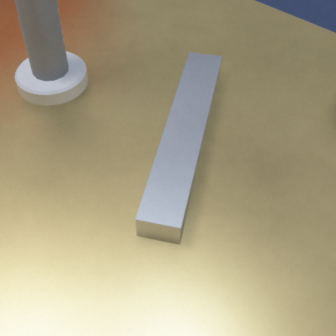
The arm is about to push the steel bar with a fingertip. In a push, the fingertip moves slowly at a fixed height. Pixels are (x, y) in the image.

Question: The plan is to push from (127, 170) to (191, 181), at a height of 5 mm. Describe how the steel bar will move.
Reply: It slides, and turns counterclockwise by about 20° (seen from above).

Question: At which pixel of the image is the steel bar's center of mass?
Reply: (185, 133)

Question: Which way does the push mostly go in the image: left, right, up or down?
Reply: right
